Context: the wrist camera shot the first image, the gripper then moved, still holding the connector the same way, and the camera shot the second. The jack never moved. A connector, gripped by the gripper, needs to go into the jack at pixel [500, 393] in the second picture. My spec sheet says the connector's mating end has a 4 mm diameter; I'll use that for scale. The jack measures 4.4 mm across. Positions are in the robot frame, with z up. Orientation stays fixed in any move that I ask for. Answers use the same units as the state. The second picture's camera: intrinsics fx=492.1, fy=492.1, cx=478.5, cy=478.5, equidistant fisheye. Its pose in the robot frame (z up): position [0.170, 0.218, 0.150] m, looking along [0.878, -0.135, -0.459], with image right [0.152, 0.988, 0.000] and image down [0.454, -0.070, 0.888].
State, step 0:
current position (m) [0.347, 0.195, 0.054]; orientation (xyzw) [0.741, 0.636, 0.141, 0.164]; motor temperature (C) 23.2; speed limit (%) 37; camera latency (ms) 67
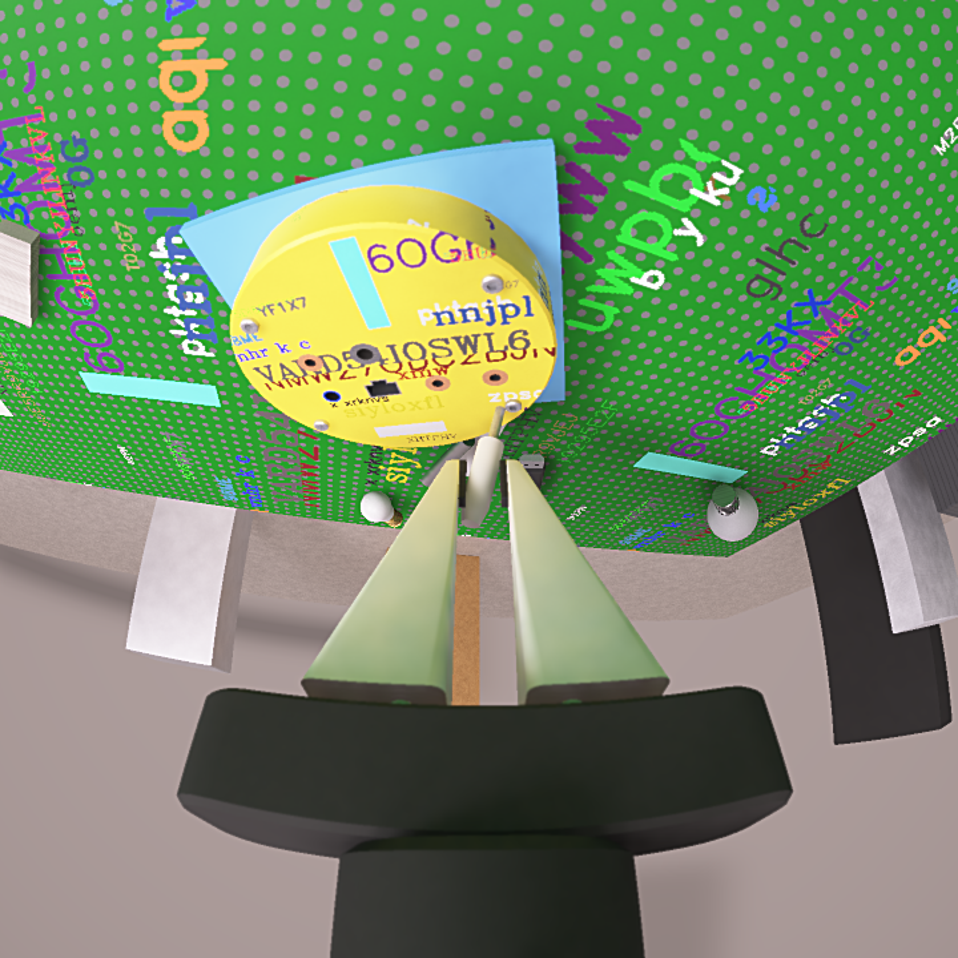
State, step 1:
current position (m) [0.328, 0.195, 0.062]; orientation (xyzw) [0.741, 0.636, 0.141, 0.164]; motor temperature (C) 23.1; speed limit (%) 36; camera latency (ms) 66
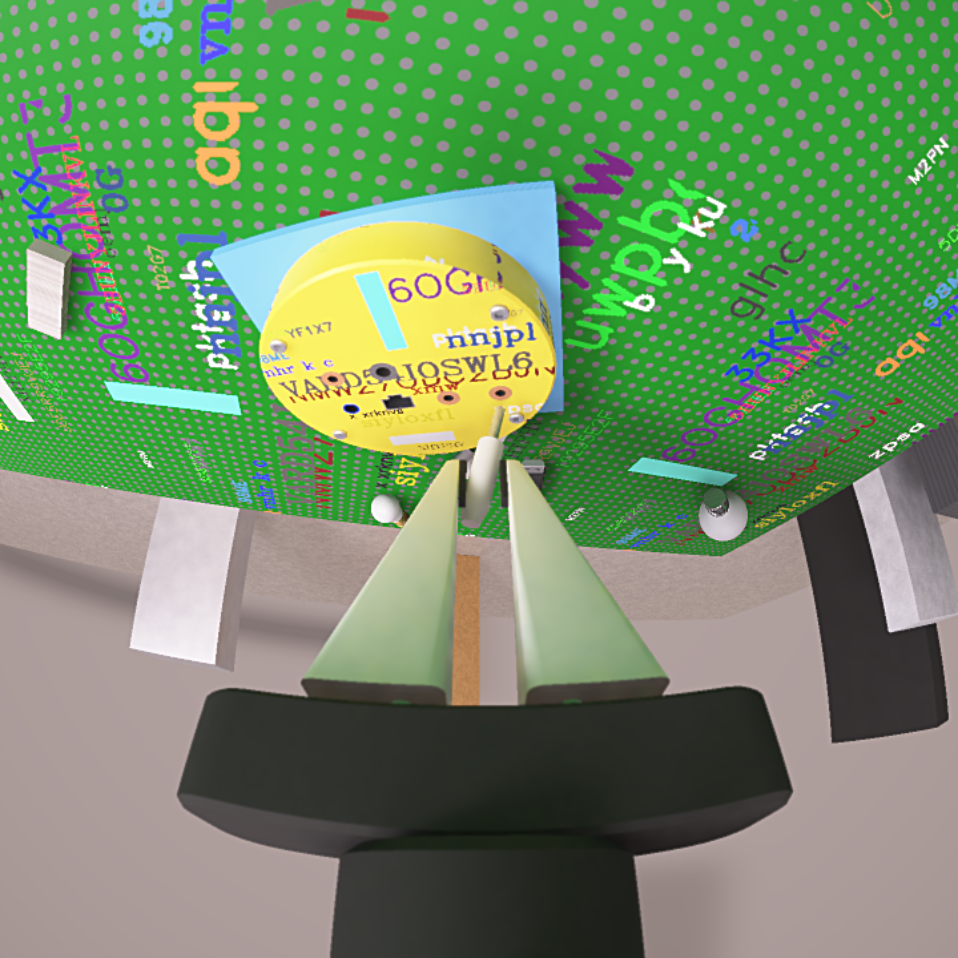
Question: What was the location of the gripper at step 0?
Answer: [0.347, 0.195, 0.054]

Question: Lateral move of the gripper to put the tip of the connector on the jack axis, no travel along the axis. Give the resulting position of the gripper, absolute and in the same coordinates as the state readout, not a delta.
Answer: [0.328, 0.195, 0.062]

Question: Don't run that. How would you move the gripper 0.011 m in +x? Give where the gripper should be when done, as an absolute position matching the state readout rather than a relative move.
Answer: [0.339, 0.195, 0.062]
